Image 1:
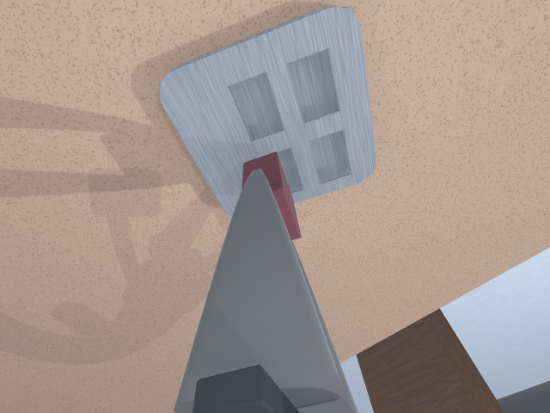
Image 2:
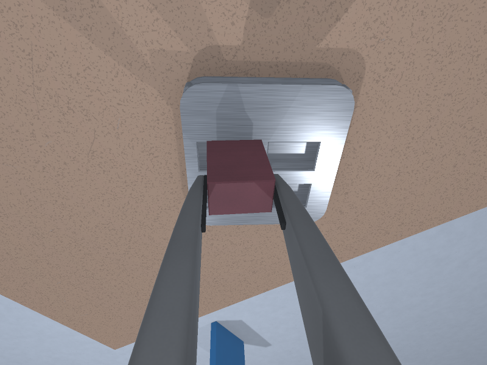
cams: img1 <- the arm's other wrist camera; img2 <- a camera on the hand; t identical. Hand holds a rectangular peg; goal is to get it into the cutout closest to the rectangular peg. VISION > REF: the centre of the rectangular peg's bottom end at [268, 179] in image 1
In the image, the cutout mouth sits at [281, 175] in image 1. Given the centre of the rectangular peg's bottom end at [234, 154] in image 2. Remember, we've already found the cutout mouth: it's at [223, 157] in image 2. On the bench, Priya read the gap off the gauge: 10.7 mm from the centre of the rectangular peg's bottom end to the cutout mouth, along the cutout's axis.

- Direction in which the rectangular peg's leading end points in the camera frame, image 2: [-0.11, -0.59, 0.80]
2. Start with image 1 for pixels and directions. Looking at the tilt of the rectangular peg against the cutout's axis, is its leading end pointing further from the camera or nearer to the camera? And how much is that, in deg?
3 degrees further
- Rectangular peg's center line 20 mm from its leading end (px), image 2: [236, 171]
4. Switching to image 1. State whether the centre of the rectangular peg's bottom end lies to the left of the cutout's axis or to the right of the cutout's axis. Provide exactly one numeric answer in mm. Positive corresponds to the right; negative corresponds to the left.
-9.3
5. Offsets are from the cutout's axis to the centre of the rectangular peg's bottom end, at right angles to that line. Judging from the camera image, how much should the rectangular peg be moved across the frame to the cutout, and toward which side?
9.3 mm toward the right
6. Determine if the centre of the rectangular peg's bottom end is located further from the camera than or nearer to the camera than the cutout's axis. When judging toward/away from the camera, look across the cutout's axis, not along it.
Nearer
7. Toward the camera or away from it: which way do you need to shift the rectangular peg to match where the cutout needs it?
Away
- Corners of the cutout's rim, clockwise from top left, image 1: [258, 159], [289, 148], [303, 190], [274, 199]
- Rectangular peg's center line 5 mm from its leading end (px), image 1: [269, 183]
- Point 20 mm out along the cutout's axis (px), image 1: [284, 191]
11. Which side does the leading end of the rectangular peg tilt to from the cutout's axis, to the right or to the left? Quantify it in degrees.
1 degree right
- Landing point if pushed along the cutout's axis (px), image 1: [267, 171]
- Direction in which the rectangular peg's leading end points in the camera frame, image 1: [-0.07, -0.56, 0.82]
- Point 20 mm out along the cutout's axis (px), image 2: [224, 172]
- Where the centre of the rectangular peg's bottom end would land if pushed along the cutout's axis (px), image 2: [233, 147]
